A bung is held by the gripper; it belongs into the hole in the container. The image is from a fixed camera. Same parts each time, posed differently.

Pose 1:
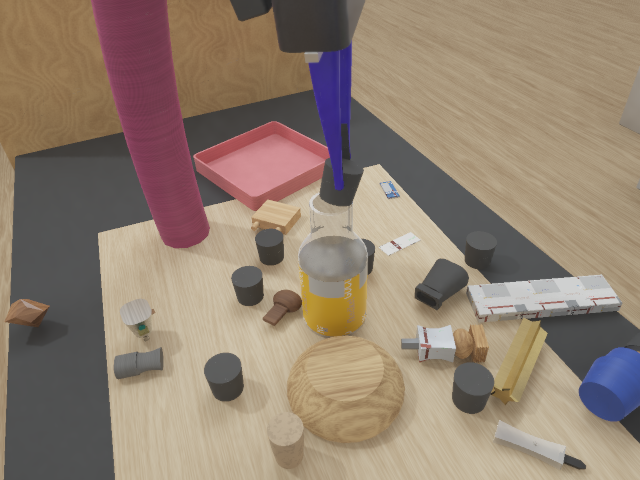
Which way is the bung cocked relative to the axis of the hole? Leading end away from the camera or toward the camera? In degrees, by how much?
Toward, 10 degrees

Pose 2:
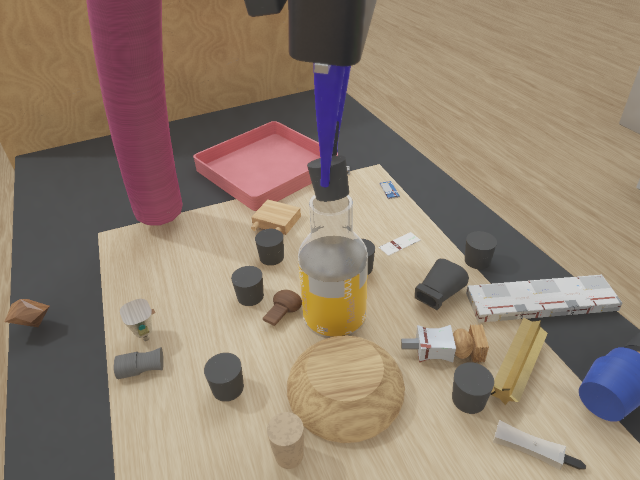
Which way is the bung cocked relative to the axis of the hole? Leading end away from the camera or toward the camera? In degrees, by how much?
Toward, 16 degrees

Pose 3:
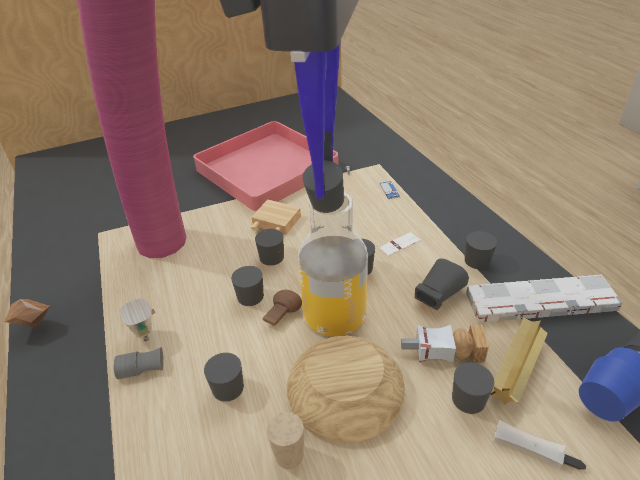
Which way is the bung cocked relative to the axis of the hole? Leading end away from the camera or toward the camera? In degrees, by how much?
Away, 15 degrees

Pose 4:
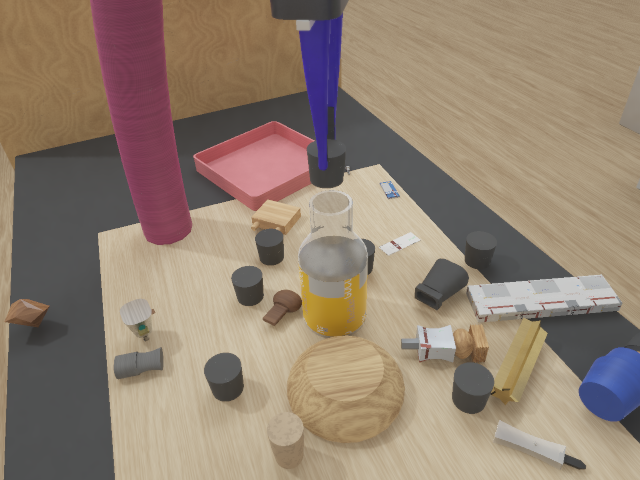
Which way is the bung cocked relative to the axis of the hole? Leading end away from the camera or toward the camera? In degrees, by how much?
Toward, 1 degree

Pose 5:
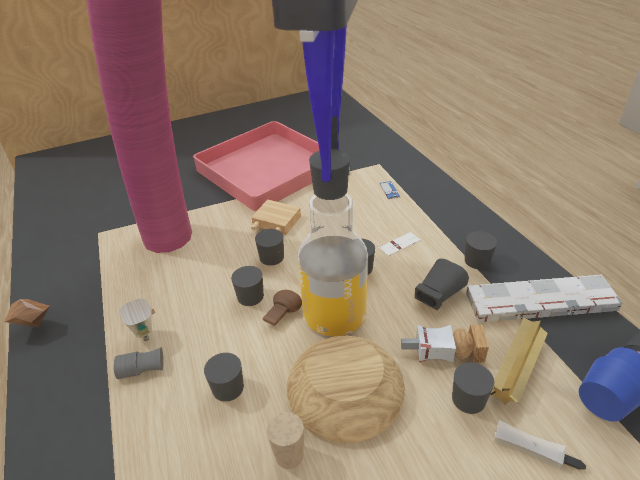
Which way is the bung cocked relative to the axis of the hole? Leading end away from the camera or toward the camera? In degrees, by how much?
0 degrees

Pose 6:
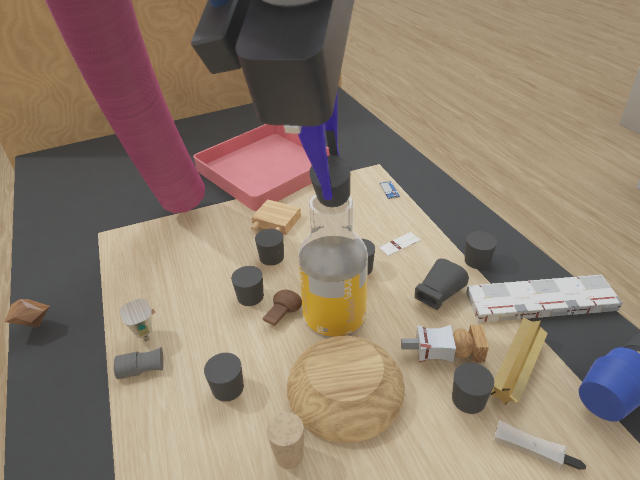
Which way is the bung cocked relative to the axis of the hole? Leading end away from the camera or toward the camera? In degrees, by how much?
Away, 20 degrees

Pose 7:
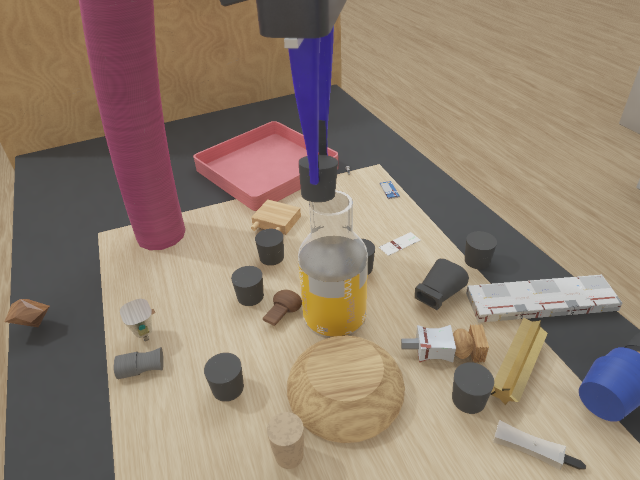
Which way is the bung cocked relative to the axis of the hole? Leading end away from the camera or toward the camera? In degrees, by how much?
Toward, 9 degrees

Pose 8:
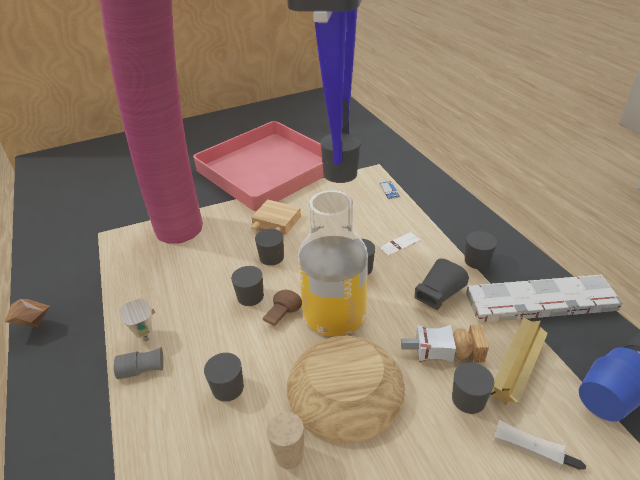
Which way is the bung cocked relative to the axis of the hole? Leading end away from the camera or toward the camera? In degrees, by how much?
Toward, 2 degrees
